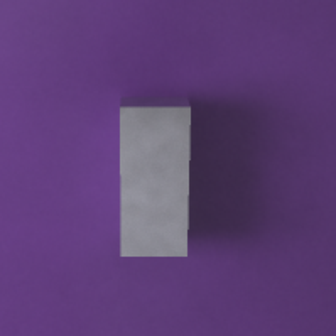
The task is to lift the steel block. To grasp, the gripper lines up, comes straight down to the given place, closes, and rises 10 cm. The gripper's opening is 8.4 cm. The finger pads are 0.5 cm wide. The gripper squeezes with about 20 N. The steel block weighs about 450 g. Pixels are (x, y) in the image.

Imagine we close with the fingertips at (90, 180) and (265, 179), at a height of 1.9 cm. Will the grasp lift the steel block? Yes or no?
Yes
